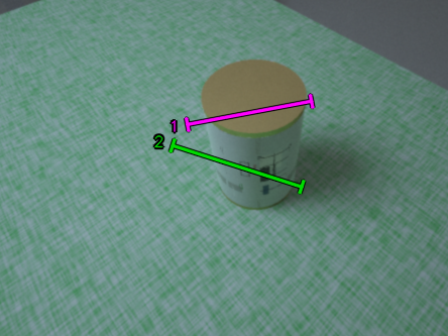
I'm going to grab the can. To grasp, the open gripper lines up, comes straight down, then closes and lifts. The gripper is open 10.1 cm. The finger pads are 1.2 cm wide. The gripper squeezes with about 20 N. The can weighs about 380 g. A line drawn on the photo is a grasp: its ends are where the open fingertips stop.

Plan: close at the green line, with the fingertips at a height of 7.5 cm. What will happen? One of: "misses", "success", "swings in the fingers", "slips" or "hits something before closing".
slips
